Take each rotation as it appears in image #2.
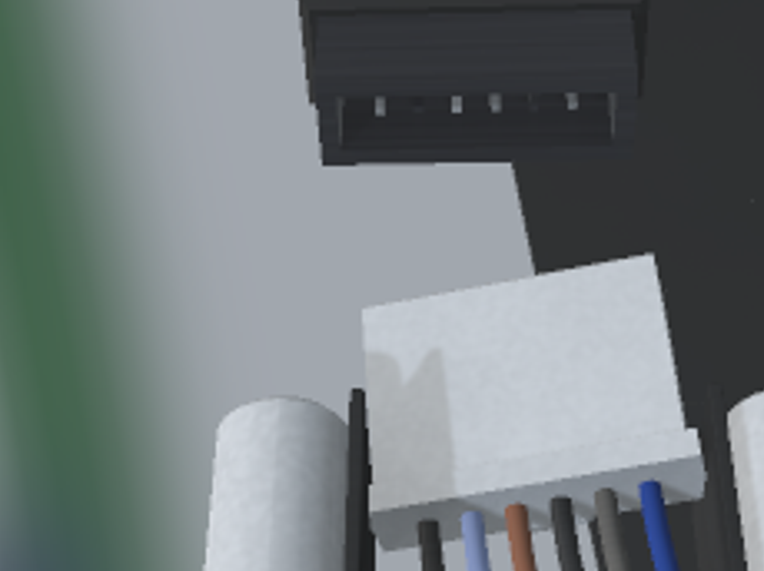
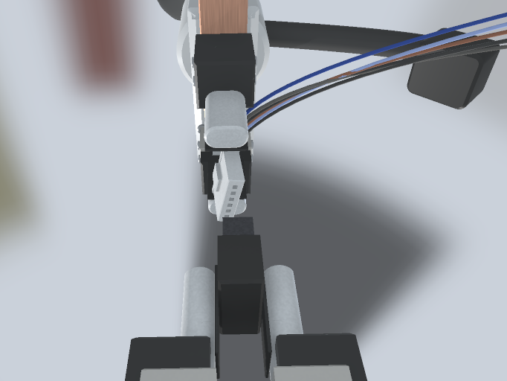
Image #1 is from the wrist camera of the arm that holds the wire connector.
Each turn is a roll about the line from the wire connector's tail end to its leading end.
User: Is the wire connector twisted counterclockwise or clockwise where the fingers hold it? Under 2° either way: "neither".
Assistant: clockwise
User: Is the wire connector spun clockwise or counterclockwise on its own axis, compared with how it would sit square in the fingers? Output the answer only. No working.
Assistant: clockwise
